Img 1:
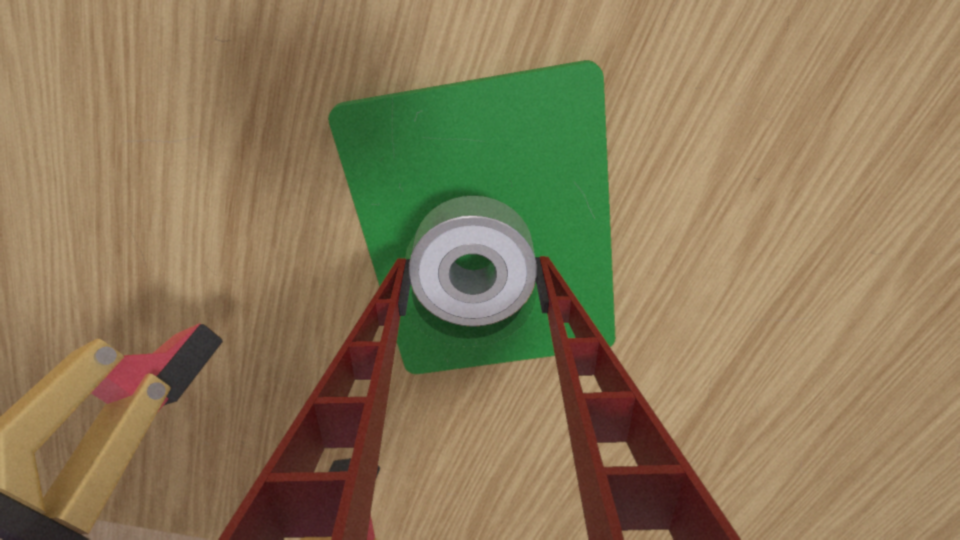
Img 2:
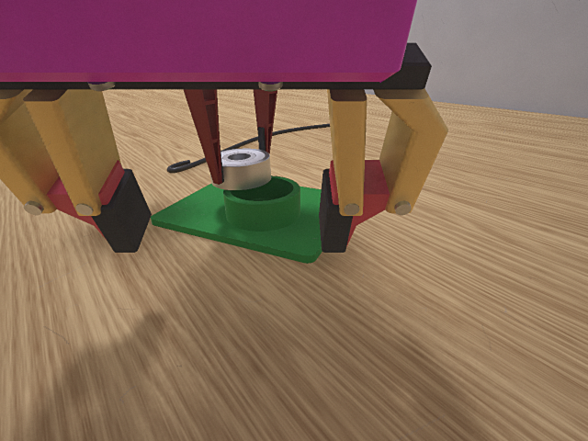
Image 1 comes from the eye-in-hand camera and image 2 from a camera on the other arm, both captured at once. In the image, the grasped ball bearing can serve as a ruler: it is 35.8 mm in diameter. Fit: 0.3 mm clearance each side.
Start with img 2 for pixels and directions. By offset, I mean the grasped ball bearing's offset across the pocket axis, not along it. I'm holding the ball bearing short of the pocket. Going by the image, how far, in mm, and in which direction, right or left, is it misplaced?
11 mm, left
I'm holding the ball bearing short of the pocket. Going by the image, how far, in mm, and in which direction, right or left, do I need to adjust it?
11 mm, right
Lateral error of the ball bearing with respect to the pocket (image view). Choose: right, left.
Left
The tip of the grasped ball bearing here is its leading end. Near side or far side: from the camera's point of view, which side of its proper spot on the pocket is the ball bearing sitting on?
Far side
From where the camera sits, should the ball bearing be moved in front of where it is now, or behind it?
in front
